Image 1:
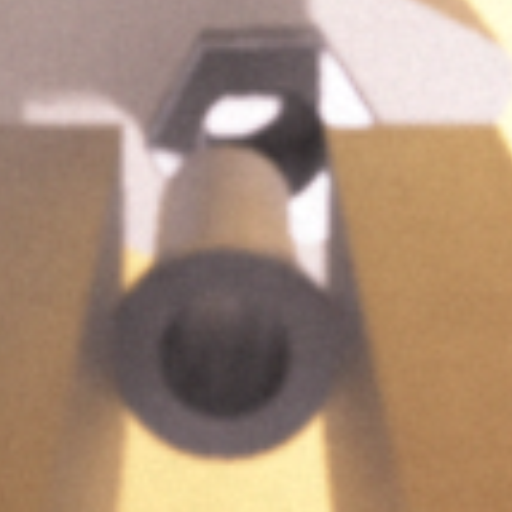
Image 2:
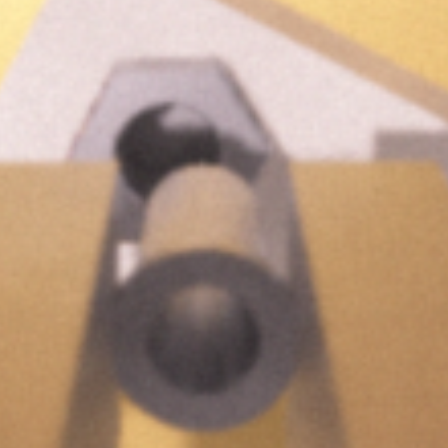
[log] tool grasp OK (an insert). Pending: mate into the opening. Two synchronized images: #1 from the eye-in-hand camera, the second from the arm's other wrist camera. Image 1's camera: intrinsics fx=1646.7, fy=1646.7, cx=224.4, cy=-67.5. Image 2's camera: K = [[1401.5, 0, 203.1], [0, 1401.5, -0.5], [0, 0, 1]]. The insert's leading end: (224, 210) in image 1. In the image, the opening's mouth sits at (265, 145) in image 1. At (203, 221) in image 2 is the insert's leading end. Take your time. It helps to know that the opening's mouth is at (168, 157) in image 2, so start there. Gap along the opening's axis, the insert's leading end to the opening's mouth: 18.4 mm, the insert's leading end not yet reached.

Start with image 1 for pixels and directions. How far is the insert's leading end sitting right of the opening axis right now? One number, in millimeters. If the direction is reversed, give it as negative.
-3.6

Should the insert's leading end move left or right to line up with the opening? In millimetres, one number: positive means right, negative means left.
3.6

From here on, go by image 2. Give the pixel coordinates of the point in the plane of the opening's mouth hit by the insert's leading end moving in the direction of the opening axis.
(205, 162)

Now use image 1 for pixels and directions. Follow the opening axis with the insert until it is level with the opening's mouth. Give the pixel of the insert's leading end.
(223, 139)

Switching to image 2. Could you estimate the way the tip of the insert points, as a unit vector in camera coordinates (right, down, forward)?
[0.00, -0.17, 0.99]

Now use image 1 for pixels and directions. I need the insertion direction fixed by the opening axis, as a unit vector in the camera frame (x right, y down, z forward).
[-0.01, -0.17, 0.99]

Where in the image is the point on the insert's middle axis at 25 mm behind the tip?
(224, 349)

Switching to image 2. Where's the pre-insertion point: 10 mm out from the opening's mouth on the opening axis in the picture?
(165, 186)

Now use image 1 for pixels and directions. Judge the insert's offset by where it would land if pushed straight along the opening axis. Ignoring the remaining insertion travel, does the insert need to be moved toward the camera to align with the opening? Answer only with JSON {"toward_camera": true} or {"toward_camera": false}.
{"toward_camera": false}

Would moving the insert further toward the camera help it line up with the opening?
No

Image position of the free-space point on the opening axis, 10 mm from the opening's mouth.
(269, 182)

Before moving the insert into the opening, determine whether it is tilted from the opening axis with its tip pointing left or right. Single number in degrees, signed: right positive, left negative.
0

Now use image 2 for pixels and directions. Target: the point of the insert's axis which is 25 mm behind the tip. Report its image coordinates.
(203, 335)

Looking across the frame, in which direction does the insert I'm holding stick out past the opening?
To the right.

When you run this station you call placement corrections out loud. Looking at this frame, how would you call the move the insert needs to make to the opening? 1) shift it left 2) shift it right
1
